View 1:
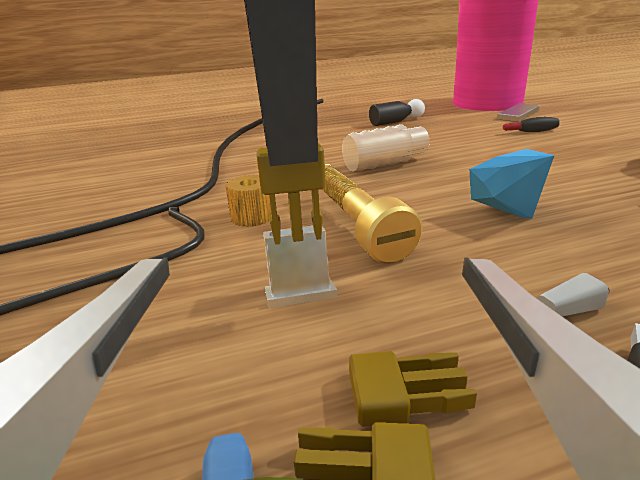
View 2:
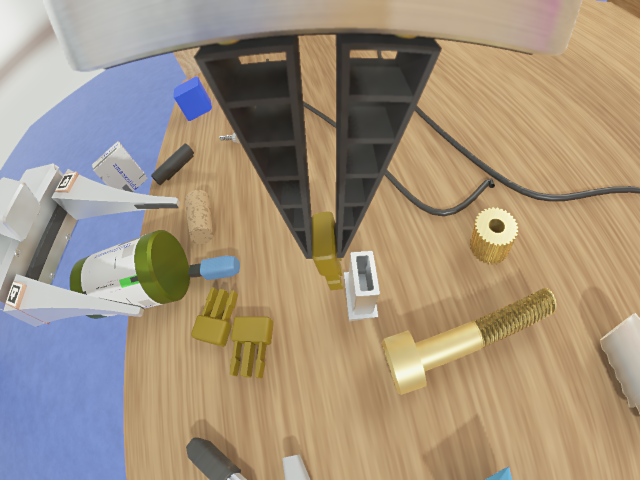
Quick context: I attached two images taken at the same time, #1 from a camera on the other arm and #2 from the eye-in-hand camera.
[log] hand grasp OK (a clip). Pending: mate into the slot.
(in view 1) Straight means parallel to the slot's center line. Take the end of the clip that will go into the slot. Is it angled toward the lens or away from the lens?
Away from the lens
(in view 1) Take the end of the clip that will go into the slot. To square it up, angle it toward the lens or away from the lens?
Toward the lens
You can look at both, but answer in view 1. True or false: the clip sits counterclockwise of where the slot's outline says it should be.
False.
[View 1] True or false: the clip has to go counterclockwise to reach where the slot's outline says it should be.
True.
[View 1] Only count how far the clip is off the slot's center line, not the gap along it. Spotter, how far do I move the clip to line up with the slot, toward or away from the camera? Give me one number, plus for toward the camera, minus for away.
-15 mm
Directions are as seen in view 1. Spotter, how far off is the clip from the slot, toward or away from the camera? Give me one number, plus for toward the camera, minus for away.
+15 mm
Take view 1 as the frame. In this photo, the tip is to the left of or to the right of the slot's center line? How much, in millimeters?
1 mm right
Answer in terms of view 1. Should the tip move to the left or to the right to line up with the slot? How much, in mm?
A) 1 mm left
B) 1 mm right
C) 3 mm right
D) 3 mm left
A
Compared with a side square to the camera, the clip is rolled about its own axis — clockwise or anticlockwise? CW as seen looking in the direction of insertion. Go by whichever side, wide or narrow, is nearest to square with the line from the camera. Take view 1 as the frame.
Anticlockwise
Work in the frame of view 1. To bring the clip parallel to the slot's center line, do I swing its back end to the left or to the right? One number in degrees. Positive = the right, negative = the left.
-1
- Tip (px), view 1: [297, 238]
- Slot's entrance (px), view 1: [293, 231]
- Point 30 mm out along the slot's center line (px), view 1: [286, 162]
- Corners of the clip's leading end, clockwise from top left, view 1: [274, 237], [319, 232], [321, 239], [275, 244]
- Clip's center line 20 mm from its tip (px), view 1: [293, 192]
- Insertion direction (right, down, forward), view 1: [0.09, 0.95, 0.29]
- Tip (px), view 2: [336, 273]
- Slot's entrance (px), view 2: [364, 272]
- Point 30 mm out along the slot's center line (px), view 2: [370, 240]
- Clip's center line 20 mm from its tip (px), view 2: [329, 254]
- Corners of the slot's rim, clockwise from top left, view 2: [355, 255], [368, 254], [374, 290], [360, 291]
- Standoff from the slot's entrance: 1 mm
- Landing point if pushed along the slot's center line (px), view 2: [336, 274]
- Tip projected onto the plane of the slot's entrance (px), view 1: [297, 240]
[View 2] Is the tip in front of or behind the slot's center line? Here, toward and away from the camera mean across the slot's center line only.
In front
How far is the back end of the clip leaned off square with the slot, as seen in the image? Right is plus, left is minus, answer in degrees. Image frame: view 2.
-10°
